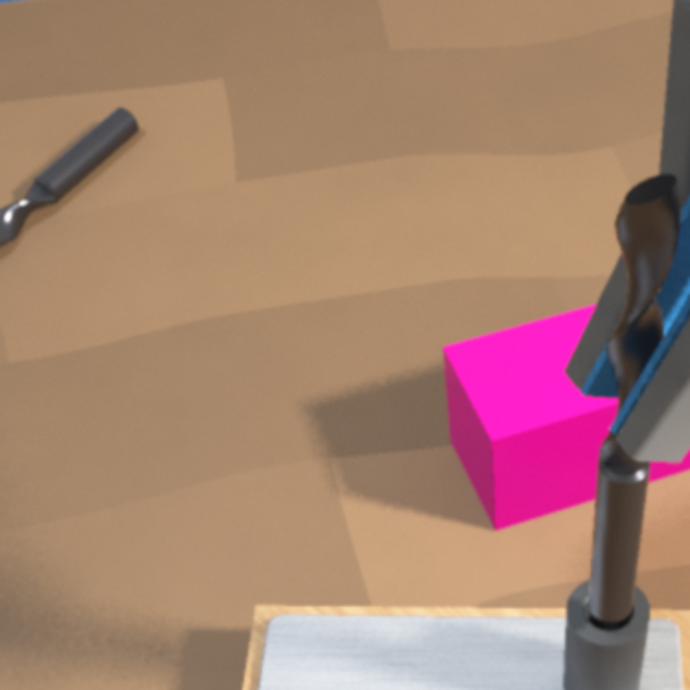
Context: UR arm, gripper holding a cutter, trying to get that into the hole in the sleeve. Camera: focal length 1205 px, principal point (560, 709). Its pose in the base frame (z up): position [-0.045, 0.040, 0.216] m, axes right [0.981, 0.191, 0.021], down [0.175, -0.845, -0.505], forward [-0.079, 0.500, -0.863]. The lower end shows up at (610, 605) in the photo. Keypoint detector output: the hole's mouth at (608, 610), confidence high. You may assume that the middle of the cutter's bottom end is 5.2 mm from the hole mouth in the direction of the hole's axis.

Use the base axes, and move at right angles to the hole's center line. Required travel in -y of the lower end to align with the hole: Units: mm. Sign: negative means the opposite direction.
-2.7

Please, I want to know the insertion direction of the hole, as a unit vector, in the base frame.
[0.00, 0.00, -1.00]

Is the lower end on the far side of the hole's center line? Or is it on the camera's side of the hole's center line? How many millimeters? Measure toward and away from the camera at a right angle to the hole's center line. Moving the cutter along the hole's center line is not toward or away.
camera's side, 2.7 mm

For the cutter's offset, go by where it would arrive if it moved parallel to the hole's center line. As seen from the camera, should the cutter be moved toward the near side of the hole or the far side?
far

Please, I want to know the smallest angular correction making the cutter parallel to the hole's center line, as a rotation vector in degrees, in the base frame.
[0, 0, 0]

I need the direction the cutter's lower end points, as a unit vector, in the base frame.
[0.00, 0.00, -1.00]

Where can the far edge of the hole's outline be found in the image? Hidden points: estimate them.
(610, 591)

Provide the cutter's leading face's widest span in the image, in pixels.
36 px

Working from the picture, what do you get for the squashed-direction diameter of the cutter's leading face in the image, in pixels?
29 px

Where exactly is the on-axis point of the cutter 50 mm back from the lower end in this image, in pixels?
(631, 392)

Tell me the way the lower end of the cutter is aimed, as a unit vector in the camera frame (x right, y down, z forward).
[-0.02, 0.51, 0.86]

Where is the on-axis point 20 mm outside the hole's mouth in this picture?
(615, 539)

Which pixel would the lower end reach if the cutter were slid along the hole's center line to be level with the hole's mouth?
(608, 623)

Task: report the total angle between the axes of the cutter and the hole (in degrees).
0°
